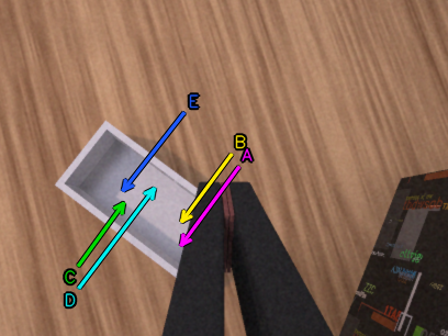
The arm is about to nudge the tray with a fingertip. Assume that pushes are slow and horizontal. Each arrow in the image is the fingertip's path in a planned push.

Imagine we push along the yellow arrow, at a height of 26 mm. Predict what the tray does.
It slides, and turns clockwise by about 35° (seen from above).

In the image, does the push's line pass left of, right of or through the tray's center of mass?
Right of it

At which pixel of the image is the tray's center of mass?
(147, 200)

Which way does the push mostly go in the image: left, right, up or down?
down

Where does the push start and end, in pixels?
From (231, 154) to (182, 220)
